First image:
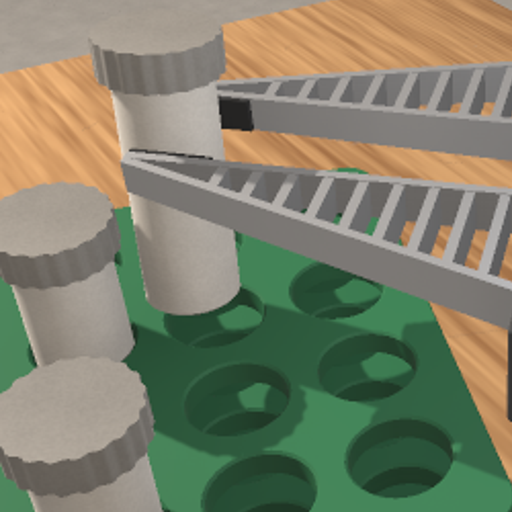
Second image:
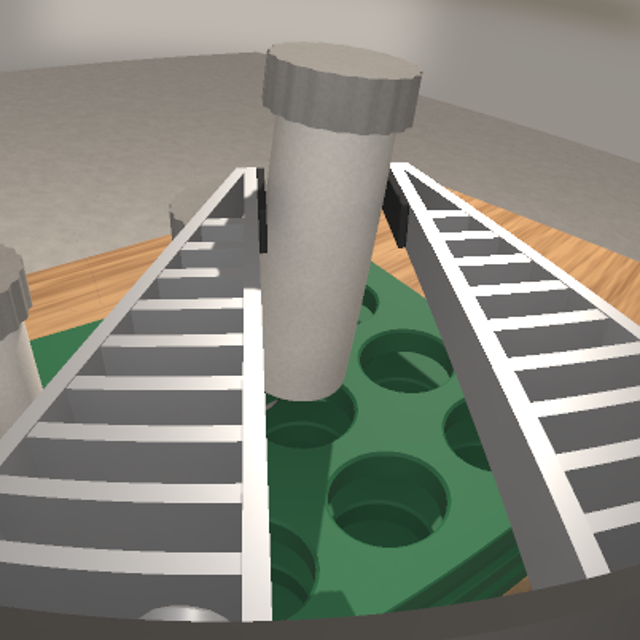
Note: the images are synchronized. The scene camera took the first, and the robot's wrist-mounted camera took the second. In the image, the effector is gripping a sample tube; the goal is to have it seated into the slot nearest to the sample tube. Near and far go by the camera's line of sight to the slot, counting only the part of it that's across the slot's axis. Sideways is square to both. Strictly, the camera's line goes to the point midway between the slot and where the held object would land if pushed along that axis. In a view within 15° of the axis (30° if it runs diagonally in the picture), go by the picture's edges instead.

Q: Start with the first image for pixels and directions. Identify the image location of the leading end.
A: (194, 292)

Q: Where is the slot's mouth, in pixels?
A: (215, 313)

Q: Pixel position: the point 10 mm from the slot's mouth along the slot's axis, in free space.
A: (209, 283)

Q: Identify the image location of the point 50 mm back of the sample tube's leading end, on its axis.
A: (166, 106)

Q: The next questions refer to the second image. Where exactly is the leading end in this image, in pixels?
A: (294, 371)

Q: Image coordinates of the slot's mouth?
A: (302, 408)

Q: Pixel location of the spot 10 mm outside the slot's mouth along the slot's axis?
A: (303, 374)

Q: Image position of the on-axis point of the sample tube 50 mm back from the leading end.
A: (331, 155)

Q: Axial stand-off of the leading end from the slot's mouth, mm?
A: 7.8 mm

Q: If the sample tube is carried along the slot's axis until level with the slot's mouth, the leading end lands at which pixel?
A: (294, 397)

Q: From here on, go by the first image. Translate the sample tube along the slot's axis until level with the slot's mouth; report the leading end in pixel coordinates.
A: (198, 316)

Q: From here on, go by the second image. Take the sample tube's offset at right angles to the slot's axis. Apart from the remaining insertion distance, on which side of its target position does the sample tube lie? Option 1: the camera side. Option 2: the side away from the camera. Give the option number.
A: 2

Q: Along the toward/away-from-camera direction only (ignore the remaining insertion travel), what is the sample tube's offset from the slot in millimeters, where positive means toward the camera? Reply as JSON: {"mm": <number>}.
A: {"mm": -3.5}

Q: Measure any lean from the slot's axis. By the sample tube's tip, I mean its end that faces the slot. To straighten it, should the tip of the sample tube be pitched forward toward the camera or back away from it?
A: The tip should be pitched back away from the camera.

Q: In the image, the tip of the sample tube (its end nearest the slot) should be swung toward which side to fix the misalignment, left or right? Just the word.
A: right

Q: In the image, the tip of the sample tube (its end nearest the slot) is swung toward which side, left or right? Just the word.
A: left

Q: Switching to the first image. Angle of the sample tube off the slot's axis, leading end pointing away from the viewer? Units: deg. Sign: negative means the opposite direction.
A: -7
